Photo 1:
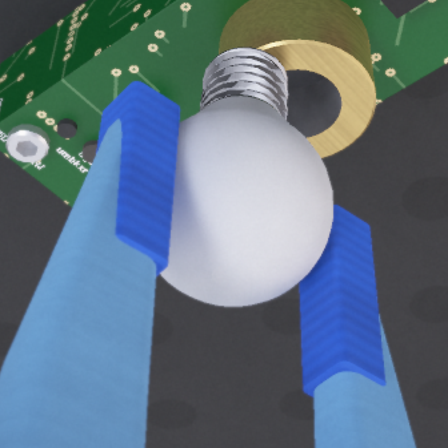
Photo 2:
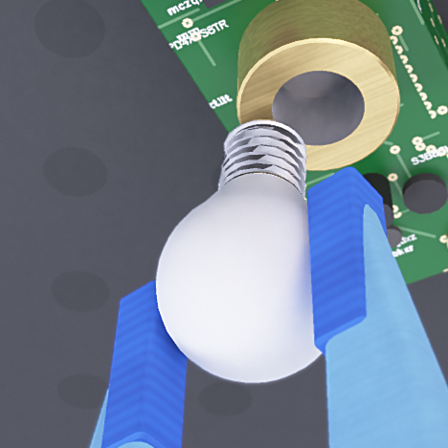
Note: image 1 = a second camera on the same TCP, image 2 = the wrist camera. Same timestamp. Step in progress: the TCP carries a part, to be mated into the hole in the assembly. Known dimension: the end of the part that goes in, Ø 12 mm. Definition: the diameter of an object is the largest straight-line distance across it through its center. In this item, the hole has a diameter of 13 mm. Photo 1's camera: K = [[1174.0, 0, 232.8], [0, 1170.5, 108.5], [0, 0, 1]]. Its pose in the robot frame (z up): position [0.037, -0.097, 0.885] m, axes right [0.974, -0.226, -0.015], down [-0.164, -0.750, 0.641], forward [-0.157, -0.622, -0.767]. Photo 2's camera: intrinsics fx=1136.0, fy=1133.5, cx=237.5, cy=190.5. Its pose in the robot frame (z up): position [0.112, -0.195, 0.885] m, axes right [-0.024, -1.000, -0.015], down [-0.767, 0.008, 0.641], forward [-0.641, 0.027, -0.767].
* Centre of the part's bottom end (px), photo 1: (246, 80)
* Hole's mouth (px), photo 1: (296, 105)
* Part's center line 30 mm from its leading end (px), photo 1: (231, 226)
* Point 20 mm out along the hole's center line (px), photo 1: (300, 203)
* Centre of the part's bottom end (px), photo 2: (265, 149)
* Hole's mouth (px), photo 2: (318, 109)
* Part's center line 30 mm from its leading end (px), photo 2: (250, 306)
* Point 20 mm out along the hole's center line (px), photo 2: (324, 201)
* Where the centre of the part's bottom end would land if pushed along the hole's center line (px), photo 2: (265, 141)
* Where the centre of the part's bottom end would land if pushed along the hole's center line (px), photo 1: (246, 72)
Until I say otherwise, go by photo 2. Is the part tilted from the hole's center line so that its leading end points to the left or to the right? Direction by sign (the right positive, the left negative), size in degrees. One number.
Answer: +4
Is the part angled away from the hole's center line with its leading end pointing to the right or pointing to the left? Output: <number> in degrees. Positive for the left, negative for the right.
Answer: -4
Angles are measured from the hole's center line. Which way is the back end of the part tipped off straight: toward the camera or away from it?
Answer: The back end is tipped away from the camera.
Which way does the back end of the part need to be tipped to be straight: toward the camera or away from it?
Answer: The back end needs to be tipped toward the camera.
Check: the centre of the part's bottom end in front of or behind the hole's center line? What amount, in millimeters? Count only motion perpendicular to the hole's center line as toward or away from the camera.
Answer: Behind, 5 mm
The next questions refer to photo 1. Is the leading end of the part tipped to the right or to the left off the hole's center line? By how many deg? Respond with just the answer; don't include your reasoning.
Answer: Right, 3°
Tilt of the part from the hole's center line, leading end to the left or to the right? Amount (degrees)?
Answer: Right, 3°
